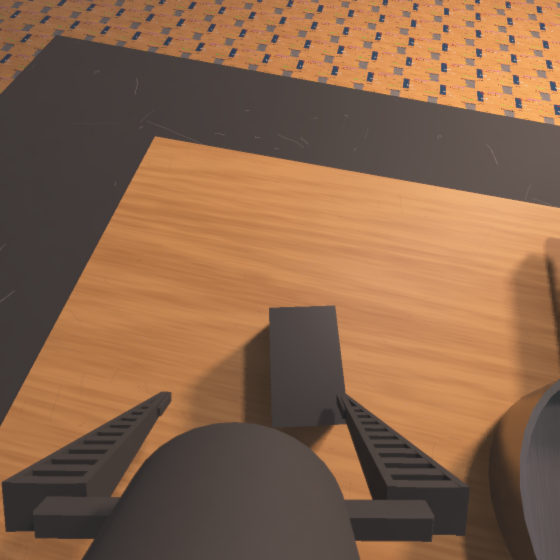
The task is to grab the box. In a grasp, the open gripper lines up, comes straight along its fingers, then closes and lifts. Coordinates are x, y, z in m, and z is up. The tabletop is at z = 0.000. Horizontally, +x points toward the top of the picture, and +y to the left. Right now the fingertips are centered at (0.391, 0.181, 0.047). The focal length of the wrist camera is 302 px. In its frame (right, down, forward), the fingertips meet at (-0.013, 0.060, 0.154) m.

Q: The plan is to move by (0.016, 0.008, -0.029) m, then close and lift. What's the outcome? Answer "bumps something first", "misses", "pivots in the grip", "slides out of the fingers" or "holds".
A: bumps something first

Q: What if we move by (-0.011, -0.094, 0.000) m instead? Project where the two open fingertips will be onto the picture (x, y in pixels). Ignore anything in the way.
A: (357, 419) and (523, 421)

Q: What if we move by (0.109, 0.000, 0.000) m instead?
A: (195, 217) and (323, 220)
